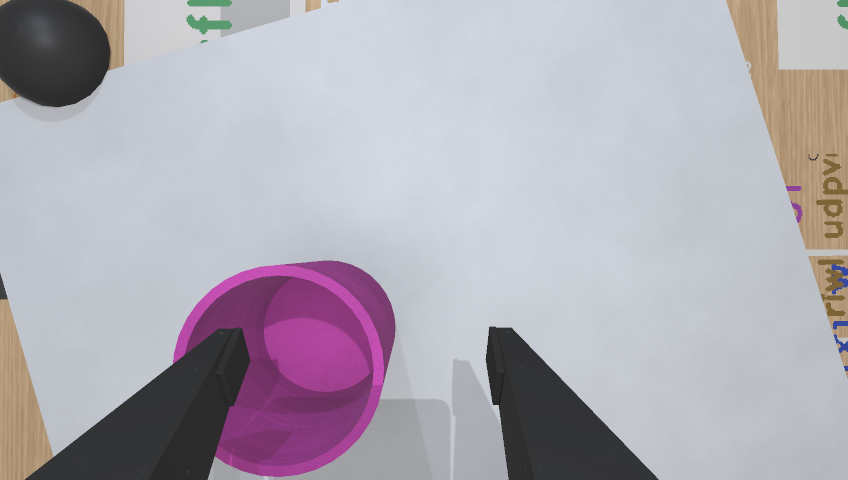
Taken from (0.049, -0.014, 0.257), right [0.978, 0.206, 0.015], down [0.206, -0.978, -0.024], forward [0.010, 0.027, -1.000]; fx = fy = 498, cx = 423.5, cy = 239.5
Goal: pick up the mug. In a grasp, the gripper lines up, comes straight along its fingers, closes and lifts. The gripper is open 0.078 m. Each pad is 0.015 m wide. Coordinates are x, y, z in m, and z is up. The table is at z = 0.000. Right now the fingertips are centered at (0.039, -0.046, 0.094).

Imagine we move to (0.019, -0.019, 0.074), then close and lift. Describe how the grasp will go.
A finger hits the mug on the way in.
